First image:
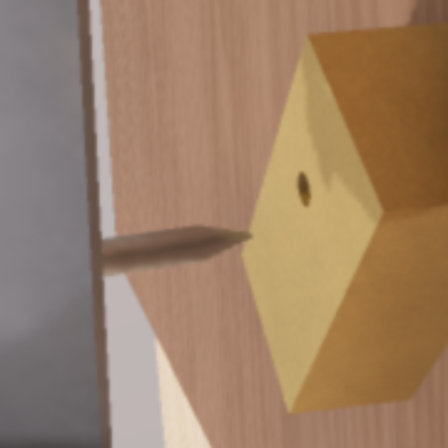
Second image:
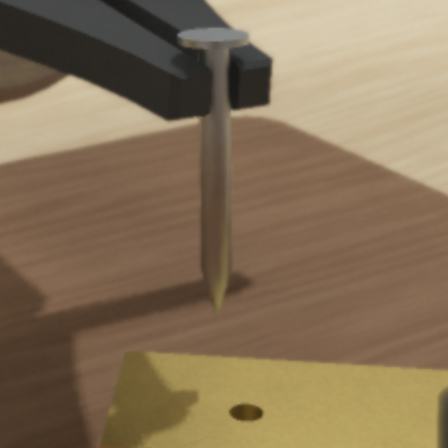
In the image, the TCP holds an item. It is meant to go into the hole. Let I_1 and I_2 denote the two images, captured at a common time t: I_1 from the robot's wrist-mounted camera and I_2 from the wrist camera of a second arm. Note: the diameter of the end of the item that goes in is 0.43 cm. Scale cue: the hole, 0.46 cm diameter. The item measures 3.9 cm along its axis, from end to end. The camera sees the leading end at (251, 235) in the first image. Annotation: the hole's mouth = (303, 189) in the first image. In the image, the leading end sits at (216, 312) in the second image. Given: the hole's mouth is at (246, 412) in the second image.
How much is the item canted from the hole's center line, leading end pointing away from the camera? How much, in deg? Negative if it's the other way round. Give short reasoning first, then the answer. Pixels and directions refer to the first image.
If it were straight, the item would be seen about 74° from end-on
It's seen about 70° from end-on
Its tail end leans 74 - 70 = 4° closer to the camera, so its leading end points farther from the camera
Answer: +4
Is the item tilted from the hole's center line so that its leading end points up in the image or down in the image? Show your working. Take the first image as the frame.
Leading end at (251, 235)
10 mm back along its center line: (171, 247)
If it were straight, that would be at (168, 243)
The difference has a component of 3.9 px down in the image
At about 8.82 px/mm, that's 3.9 / 8.82 = 0.4 mm
Its tail end leans asin(0.4 / 10) = 2° that way, so its leading end points up in the image
Answer: up
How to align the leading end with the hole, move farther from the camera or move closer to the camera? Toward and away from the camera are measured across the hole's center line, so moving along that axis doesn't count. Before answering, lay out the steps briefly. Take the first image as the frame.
The first image: leading end at (251, 235), hole at (303, 189)
The second image: leading end at (216, 312), hole at (246, 412)
Let g be the gap along the axis, d the offset away from the first image's camera, and s the offset downward in the first image
s ≈ 5.0 mm
In the first image it looks 6.7 mm out along the axis: 0.95 g + 0.32 d - 0.01 s = 6.7
In the second image it looks -4.6 mm across the axis (right is positive): 0.84 d + 0.54 s = -4.6
Solving: g = 10.0 mm, d = -8.7 mm
Answer: farther
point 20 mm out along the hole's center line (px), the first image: (151, 203)
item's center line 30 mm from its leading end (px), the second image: (214, 98)
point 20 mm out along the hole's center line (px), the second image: (252, 276)
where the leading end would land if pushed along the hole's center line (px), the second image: (214, 378)
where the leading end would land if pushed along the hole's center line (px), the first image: (334, 227)
